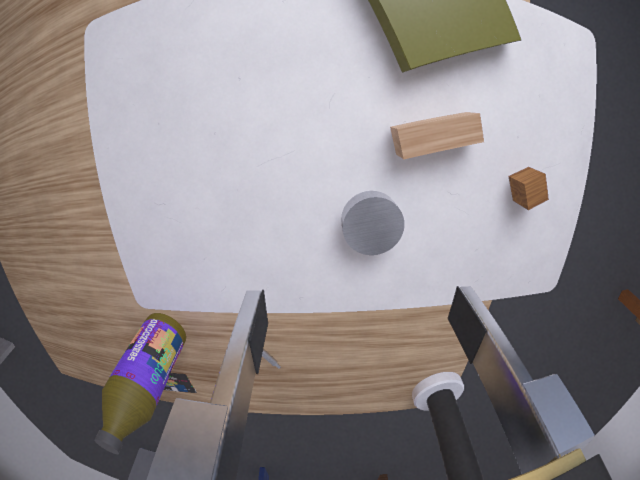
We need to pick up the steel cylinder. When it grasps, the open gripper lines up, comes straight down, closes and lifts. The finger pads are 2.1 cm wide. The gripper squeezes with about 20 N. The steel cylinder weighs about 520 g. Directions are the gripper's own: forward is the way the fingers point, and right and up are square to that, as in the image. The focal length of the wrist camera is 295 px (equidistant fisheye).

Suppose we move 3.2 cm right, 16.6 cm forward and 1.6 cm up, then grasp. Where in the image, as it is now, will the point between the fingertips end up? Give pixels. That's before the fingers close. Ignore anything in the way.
(372, 184)

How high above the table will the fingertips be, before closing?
0.6 cm

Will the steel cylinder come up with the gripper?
No
